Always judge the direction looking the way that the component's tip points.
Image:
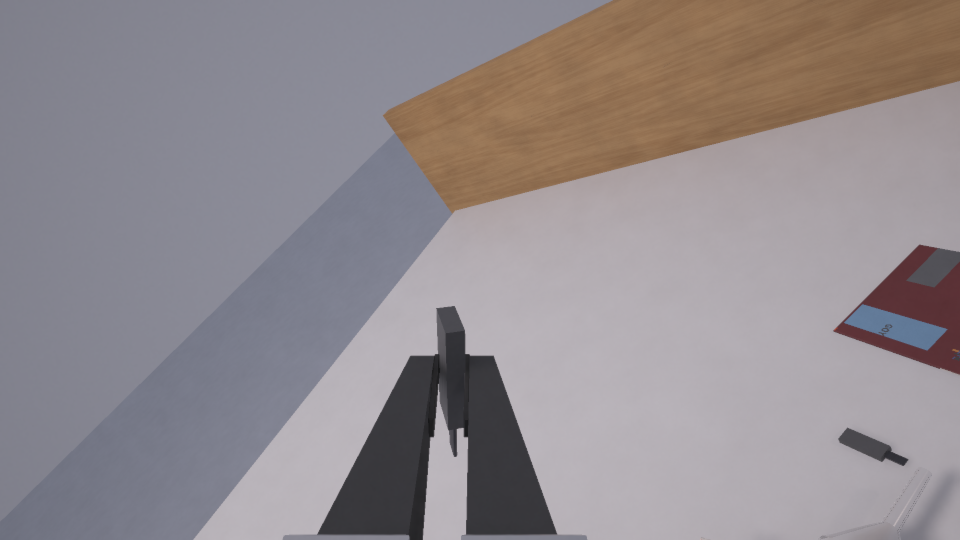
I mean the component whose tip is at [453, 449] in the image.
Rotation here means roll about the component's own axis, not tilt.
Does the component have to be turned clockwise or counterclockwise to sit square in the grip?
Clockwise
